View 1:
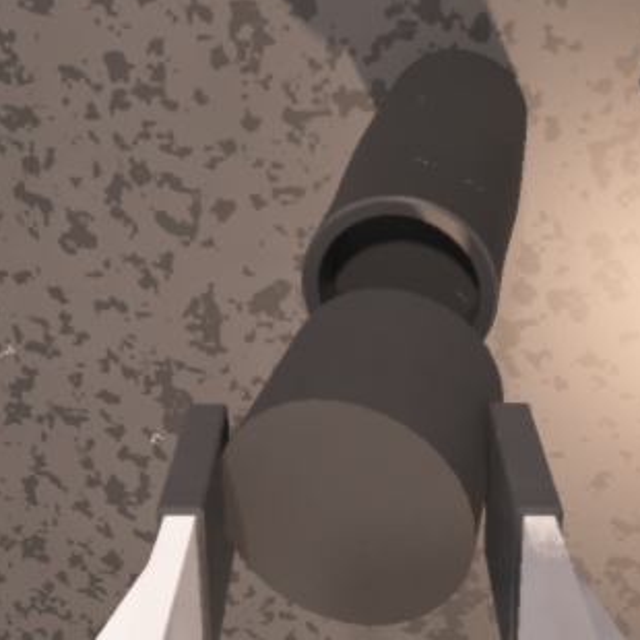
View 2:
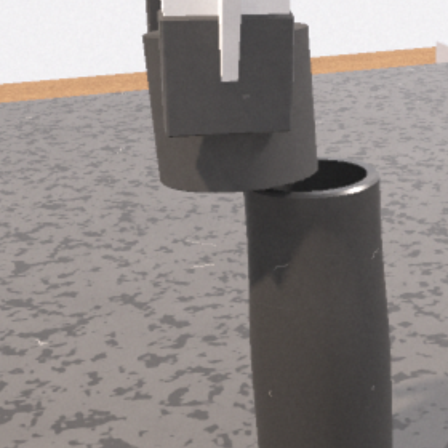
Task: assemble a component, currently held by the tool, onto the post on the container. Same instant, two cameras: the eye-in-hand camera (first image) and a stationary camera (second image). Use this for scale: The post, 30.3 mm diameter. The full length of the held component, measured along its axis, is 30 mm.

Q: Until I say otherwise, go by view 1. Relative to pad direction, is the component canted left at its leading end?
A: No
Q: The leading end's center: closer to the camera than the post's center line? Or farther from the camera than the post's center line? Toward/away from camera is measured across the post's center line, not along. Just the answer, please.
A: Farther
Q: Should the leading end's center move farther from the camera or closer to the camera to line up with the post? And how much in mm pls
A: 15 mm closer
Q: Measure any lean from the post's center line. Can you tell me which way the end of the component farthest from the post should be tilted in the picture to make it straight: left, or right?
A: Right
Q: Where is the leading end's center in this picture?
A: [393, 386]
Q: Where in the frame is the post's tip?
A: [397, 290]
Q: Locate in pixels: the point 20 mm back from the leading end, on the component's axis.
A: [361, 467]
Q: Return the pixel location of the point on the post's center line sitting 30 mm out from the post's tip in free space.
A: [359, 402]
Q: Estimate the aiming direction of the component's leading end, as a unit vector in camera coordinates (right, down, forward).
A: [0.27, -0.32, 0.91]
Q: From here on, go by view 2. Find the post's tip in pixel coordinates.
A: [311, 174]
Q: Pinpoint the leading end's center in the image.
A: [239, 173]
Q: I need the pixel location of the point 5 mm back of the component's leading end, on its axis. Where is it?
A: [237, 150]
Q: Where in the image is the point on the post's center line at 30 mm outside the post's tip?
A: [303, 34]
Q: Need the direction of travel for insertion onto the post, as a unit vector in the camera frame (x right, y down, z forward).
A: [0.03, 0.91, 0.41]
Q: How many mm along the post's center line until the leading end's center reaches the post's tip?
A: 2 mm
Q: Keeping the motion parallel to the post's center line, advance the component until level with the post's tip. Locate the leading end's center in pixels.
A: [240, 181]
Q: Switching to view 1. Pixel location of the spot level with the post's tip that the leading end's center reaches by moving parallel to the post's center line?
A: [395, 380]
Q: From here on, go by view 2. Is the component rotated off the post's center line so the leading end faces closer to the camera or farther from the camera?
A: Closer
